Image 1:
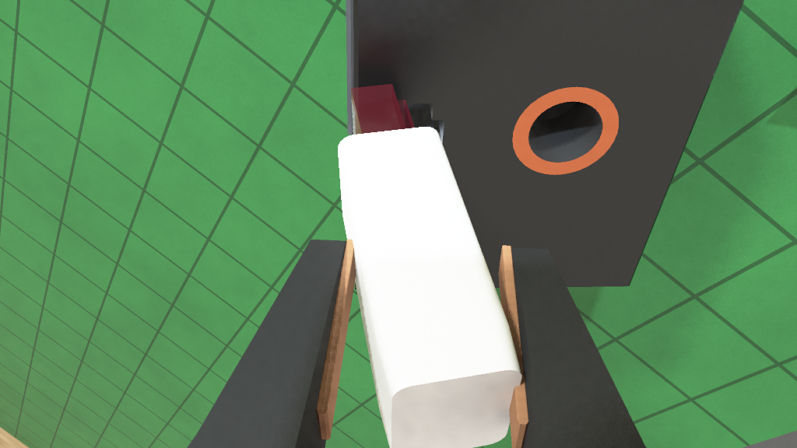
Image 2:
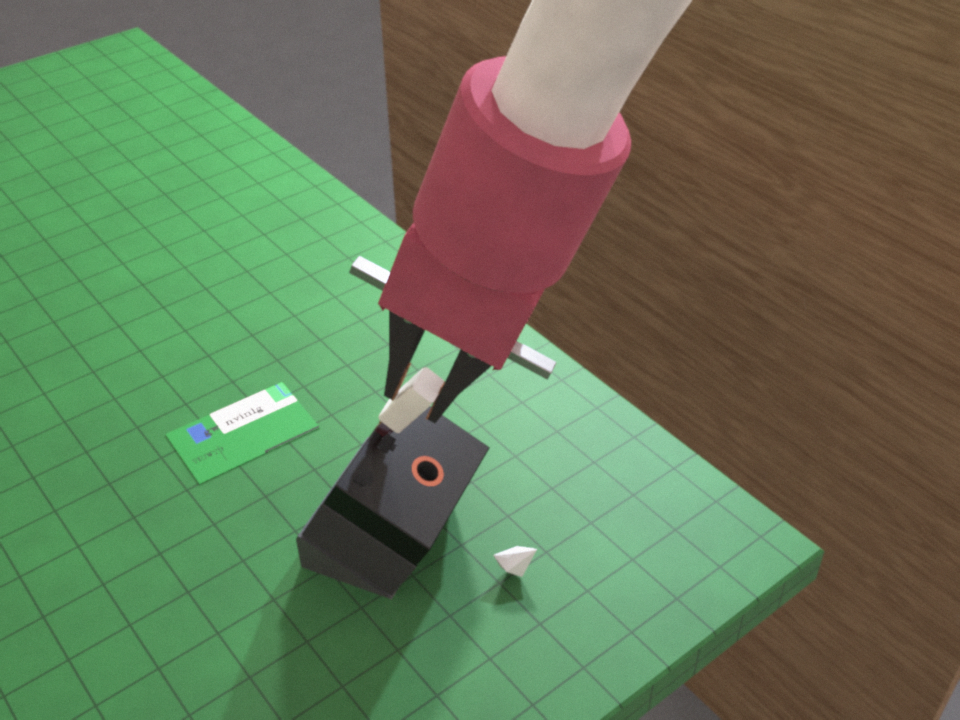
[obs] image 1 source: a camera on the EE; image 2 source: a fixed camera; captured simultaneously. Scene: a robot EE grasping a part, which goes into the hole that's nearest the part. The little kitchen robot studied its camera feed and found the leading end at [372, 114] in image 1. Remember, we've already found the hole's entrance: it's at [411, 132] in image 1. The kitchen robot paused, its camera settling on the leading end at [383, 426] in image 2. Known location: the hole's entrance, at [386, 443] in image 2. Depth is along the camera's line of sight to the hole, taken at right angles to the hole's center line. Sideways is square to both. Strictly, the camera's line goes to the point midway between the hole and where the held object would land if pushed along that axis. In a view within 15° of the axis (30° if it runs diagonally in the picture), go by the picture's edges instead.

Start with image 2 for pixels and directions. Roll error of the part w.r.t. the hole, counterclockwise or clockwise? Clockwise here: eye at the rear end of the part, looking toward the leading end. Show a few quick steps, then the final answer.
Across its leading end, its midline runs from [376, 421] to [389, 430]
Matched to the hole, that would run from [376, 421] to [389, 431]
So it's rolled about 2° counterclockwise
Answer: counterclockwise
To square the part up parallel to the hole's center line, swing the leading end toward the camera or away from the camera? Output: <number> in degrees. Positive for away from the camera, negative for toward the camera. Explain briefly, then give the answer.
If it were straight, the part would be seen about 38° from end-on
It's seen about 35° from end-on
Its rear end leans 38 - 35 = 3° toward the camera, so its leading end points away from the camera
Answer: -3
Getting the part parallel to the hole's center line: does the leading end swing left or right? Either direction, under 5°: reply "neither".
right
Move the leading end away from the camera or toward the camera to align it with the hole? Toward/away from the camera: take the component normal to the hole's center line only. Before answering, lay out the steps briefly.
Image 2: leading end at [383, 426], hole at [386, 443]
Image 1: leading end at [372, 114], hole at [411, 132]
Let g be the gap along the axis, d the offset away from image 2's camera, and s the offset to the right in image 2
s ≈ -6.9 mm
In image 2 it looks 6.5 mm out along the axis: 0.6 g + 0.8 d + 0.01 s = 6.5
In image 1 it looks -3.7 mm out along the axis: 0.58 g - 0.81 d + 0.11 s = -3.7
Solving: g = 3.1 mm, d = 5.9 mm
Answer: toward
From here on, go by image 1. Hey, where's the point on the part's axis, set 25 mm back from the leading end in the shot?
[401, 222]
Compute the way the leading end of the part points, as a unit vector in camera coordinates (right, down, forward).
[-0.19, -0.71, 0.68]
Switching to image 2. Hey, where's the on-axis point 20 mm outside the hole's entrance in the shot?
[399, 424]
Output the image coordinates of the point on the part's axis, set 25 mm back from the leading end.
[402, 408]
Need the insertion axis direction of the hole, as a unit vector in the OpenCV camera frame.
[-0.41, 0.55, 0.73]
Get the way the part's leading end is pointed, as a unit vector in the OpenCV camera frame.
[-0.49, 0.43, 0.75]
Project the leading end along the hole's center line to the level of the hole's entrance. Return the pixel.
[381, 429]
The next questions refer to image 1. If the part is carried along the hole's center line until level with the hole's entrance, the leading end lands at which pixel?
[371, 103]
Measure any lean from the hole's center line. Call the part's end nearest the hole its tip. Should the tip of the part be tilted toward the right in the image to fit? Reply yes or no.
yes
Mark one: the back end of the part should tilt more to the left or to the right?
left
